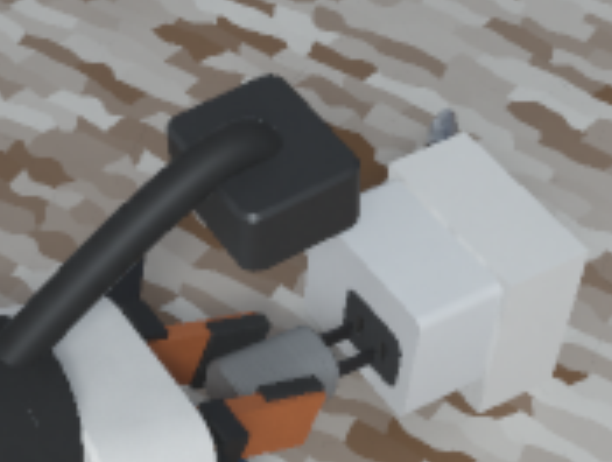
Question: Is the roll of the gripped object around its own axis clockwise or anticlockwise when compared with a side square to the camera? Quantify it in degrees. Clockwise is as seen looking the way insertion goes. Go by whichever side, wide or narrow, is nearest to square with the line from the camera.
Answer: Unclear from this view: probably between 24.0 degrees anticlockwise and 62.0 degrees anticlockwise. I'd look again from closer, or from another side.
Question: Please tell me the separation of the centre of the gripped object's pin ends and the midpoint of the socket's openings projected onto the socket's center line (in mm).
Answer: 3
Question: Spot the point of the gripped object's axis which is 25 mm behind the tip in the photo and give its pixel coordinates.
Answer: [298, 368]
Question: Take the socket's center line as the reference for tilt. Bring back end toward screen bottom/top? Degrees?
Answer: Toward screen bottom, 2.0°
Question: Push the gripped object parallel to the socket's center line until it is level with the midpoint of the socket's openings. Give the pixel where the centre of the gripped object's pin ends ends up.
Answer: [370, 338]
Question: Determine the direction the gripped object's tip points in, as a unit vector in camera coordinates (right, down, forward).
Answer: [0.87, -0.34, 0.35]
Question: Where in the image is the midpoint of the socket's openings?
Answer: [370, 338]
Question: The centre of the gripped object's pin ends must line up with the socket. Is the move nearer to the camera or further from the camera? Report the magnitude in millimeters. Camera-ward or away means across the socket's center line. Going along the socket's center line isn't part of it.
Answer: Can't tell exactly from this view: probably between 10 mm nearer and 2 mm further. A closer look or another angle would help.
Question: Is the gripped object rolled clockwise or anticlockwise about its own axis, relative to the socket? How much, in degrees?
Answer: Unclear from this view: somewhere between 11.0 degrees clockwise and 26.0 degrees anticlockwise. I'd look again from closer, or from another side.
